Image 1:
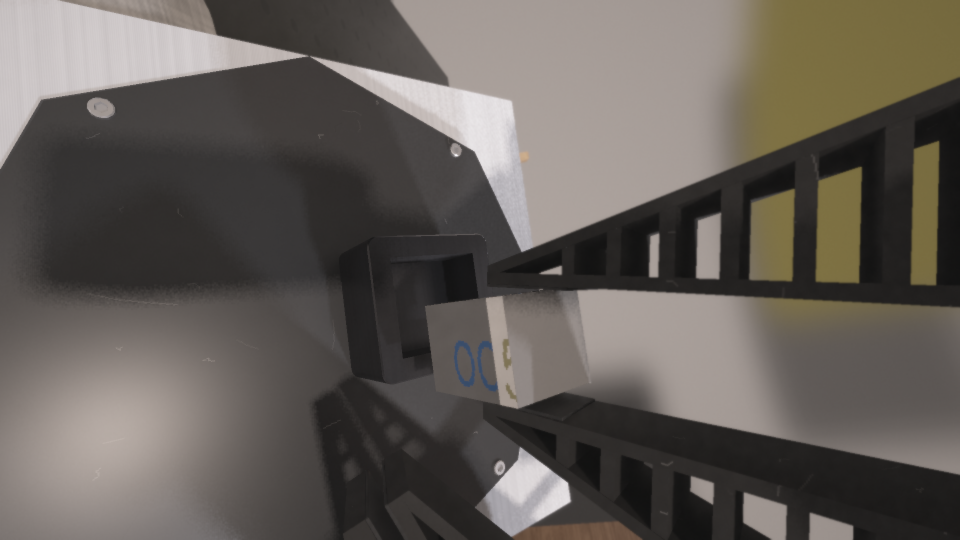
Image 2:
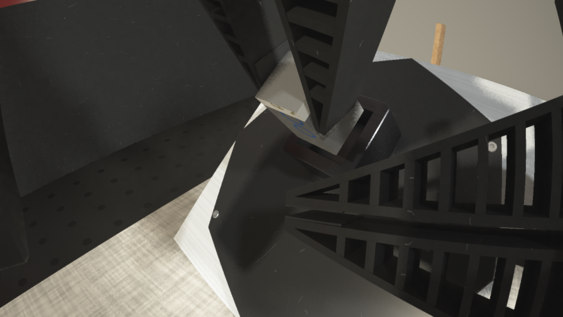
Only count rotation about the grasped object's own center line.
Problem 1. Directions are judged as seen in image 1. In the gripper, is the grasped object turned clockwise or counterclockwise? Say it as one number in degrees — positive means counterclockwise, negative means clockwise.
6

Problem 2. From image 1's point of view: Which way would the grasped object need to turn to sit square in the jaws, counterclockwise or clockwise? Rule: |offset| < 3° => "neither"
Clockwise

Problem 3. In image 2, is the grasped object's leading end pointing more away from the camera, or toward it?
Away

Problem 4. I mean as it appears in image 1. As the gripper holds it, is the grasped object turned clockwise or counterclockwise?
Counterclockwise
